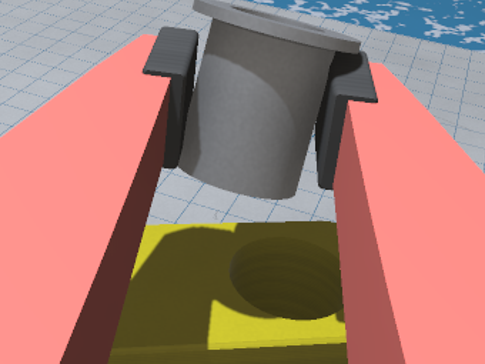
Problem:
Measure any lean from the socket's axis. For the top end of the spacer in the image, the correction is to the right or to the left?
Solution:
left
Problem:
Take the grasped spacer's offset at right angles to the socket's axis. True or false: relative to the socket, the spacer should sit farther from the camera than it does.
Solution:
True
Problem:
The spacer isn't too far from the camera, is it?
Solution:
No, it isn't.
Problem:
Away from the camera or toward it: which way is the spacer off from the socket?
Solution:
toward
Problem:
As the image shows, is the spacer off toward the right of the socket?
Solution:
No
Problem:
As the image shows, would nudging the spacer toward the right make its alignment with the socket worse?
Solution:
No
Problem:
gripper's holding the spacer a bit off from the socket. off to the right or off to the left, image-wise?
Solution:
to the left
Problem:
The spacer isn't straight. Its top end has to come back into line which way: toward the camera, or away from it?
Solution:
toward
